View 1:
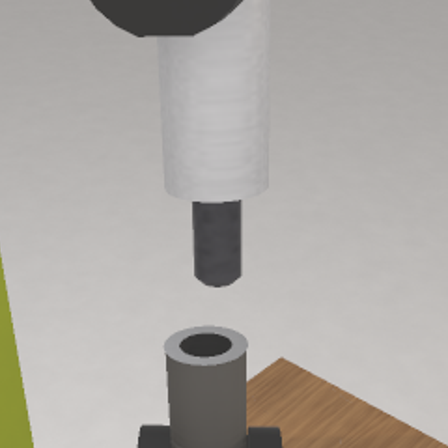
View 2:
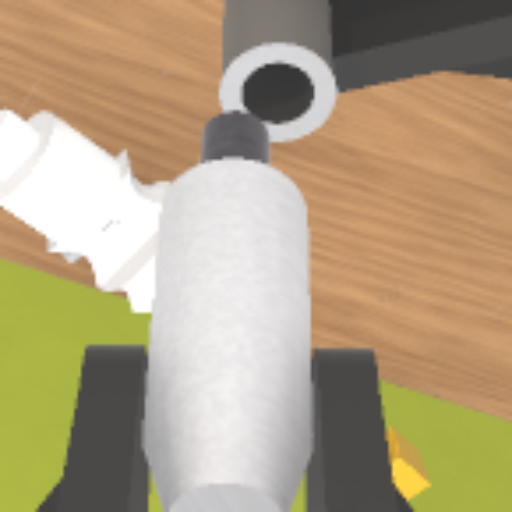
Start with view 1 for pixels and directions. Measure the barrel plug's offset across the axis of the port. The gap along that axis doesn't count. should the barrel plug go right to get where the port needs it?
no
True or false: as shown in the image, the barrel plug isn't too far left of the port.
True
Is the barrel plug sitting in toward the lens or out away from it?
out
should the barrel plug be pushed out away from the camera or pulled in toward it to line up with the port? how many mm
pulled in toward the camera, 3 mm
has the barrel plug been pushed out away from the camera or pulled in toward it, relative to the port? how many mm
pushed out away from the camera, 3 mm
